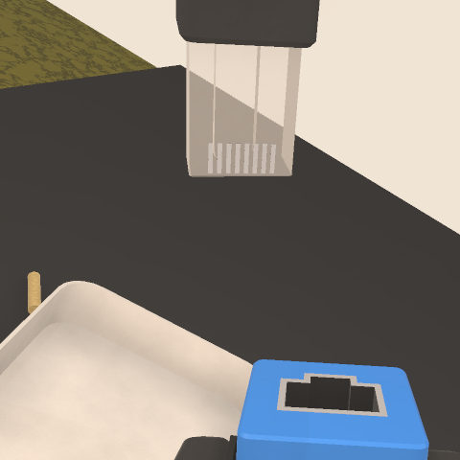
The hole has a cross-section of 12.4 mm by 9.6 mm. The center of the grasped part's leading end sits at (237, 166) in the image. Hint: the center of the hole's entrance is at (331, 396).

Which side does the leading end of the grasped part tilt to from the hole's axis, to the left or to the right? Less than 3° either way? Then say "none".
none

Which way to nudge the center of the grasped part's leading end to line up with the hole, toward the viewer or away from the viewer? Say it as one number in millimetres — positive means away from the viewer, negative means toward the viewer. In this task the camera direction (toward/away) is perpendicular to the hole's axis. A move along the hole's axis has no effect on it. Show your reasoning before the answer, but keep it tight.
Leading end at (237, 166), hole at (331, 396)
Gap along the axis ≈ 30.8 mm
Pushed straight in, it lands at (229, 407)
Its miss has a component of 16.0 px toward the viewer
Scale that way ≈ 3.63 px/mm
Offset = 16.0 / 3.63 = 4.4 mm
So: +4.4

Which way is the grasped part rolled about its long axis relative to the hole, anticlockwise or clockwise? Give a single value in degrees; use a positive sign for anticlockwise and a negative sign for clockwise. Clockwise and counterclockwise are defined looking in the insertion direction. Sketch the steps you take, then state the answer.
Across its leading end, its midline runs from (187, 166) to (286, 167)
Matched to the hole, that would run from (188, 162) to (286, 171)
So it's rolled about 14° anticlockwise
So: +14

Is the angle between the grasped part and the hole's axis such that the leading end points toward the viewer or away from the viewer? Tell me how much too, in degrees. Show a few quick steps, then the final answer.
If it were straight, the grasped part would be seen about 84° from end-on
It's seen about 69° from end-on
Its tail end leans 84 - 69 = 15° toward the viewer, so its leading end points away from the viewer
So: 15° away

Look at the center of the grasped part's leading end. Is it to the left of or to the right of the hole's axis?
Left

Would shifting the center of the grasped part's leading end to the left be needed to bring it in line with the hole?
No

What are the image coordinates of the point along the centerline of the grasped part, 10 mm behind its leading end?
(241, 81)

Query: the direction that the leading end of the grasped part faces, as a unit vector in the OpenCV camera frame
[-0.09, 0.89, 0.44]
